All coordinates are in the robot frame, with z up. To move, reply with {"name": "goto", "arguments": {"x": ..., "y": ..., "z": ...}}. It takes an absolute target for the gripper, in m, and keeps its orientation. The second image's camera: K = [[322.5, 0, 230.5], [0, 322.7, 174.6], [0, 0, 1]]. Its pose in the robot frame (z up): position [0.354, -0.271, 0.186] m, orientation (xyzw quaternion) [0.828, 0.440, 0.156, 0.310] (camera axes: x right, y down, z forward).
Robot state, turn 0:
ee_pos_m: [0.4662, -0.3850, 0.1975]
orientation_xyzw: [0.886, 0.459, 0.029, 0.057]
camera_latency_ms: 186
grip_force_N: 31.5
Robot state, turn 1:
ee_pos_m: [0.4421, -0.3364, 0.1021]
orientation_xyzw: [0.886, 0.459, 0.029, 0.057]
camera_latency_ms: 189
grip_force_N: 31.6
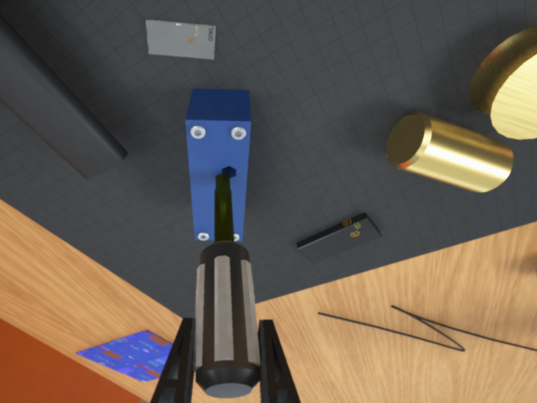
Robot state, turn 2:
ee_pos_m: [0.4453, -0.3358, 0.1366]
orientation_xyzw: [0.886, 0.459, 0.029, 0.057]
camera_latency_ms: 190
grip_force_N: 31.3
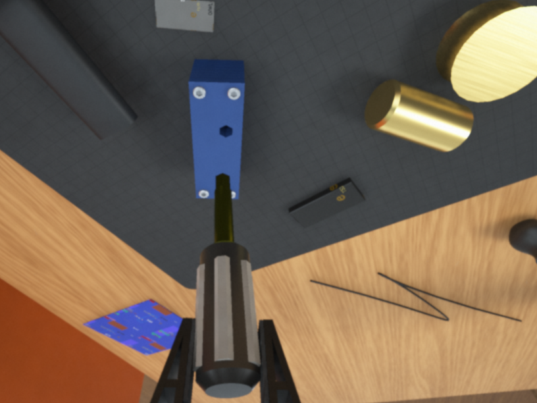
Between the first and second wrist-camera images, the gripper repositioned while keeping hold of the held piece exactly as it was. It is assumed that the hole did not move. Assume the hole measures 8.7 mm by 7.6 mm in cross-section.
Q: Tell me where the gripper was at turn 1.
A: [0.4421, -0.3364, 0.1021]
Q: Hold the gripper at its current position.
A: {"name": "goto", "arguments": {"x": 0.4453, "y": -0.3358, "z": 0.1366}}
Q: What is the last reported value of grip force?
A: 31.3 N
